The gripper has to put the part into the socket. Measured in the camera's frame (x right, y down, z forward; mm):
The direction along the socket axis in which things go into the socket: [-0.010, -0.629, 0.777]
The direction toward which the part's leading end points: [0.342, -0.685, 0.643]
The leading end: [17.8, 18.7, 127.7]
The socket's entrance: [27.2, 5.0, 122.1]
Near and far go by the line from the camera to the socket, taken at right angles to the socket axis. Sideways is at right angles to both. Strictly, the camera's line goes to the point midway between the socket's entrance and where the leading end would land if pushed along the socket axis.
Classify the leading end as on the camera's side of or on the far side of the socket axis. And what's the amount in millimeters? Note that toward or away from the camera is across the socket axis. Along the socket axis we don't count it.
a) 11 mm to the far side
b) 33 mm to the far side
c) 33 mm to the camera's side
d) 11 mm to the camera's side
a
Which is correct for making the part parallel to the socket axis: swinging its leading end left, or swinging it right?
left
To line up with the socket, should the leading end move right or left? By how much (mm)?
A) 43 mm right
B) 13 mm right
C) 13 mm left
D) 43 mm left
B
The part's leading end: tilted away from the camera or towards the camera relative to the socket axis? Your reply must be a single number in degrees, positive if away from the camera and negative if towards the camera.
-2
